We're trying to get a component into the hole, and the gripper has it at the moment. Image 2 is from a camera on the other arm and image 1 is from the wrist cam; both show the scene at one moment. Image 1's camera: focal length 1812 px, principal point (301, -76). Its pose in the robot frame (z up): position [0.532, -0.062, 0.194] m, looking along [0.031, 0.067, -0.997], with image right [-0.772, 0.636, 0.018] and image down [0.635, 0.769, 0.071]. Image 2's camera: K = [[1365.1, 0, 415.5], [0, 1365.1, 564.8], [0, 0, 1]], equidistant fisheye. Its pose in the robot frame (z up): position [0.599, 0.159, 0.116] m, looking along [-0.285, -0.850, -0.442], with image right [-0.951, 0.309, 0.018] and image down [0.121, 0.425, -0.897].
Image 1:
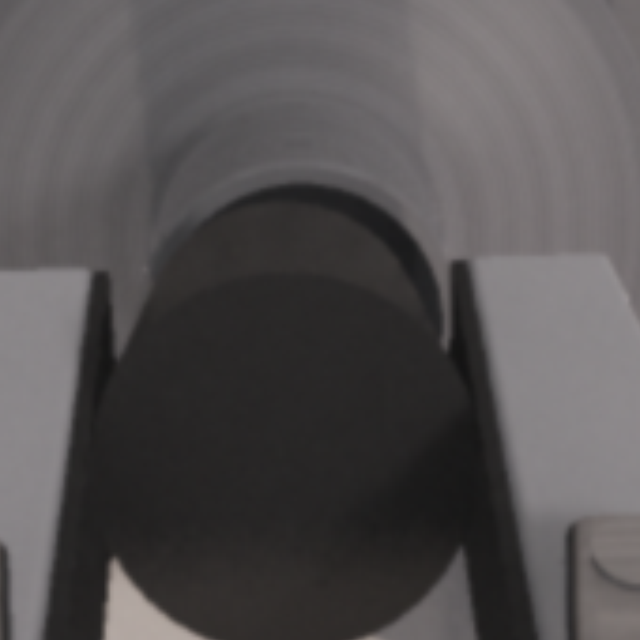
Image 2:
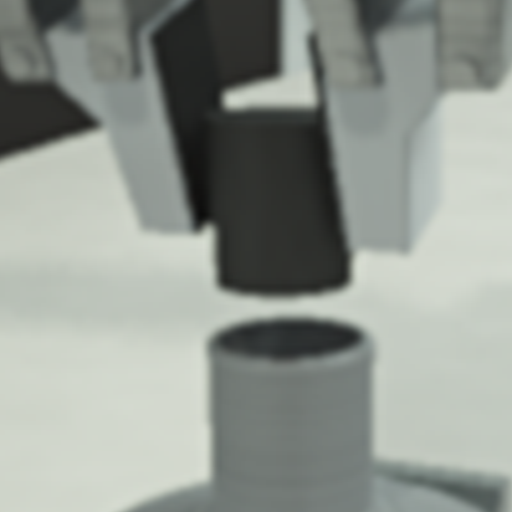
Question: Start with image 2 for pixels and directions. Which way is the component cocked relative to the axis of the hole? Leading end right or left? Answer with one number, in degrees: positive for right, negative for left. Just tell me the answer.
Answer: 0
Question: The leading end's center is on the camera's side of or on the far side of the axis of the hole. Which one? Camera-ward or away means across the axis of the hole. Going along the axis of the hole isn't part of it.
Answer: far side
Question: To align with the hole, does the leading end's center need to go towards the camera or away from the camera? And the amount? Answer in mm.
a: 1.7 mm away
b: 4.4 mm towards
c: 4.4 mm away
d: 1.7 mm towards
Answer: d
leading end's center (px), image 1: (282, 341)
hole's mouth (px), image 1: (300, 324)
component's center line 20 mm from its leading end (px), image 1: (284, 436)
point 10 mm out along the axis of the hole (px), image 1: (303, 365)
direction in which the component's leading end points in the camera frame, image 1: [-0.02, -0.06, 1.00]
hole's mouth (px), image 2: (290, 337)
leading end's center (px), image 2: (284, 281)
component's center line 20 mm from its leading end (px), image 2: (283, 147)
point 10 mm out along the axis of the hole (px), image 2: (289, 271)
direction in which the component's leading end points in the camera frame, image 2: [-0.02, 0.90, 0.43]
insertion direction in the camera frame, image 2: [-0.02, 0.90, 0.44]
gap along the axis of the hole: 8.1 mm
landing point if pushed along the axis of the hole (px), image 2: (284, 334)
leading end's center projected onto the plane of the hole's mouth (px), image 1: (281, 309)
